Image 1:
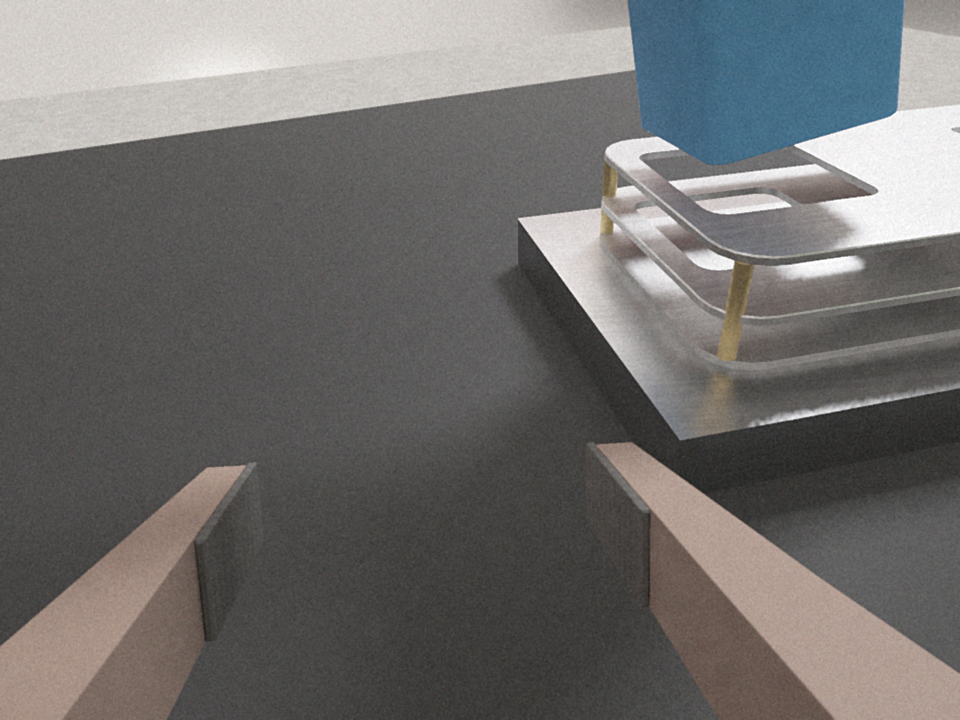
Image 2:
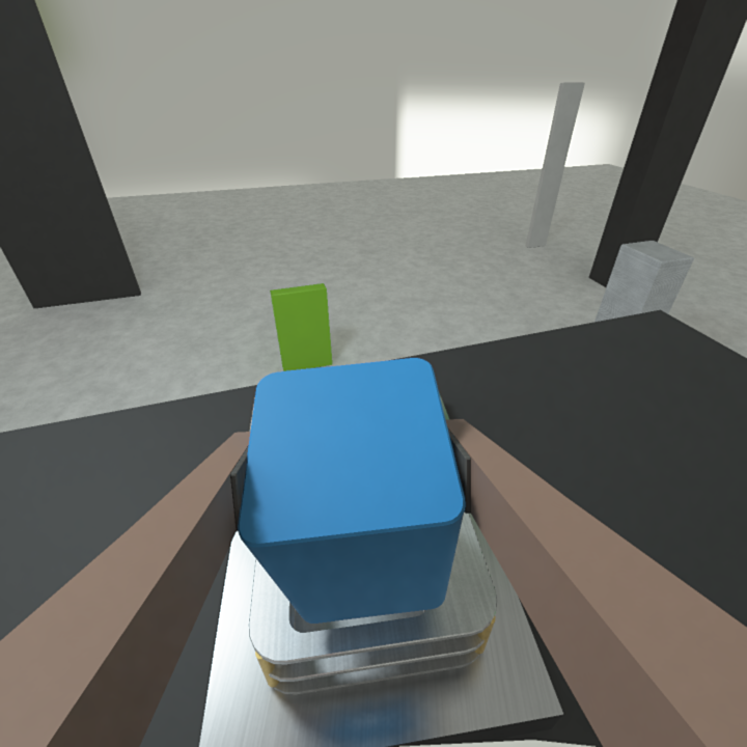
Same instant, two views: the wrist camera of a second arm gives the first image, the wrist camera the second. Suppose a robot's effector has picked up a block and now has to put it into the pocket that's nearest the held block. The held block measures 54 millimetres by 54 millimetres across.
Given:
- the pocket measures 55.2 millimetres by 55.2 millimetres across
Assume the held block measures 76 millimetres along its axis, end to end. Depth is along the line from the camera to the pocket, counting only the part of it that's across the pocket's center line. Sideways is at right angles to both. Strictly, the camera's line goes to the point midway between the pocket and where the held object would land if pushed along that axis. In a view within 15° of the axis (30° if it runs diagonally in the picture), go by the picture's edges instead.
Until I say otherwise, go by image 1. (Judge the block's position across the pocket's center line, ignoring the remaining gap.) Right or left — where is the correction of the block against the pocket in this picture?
Right

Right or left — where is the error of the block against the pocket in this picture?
Left

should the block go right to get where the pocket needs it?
yes

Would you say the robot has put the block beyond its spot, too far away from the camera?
No

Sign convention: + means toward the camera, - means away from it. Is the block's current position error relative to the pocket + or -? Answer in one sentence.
The error is +.

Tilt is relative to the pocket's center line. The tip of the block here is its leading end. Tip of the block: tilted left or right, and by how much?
Right by 11.4°

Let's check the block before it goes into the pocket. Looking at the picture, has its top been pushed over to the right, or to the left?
Left
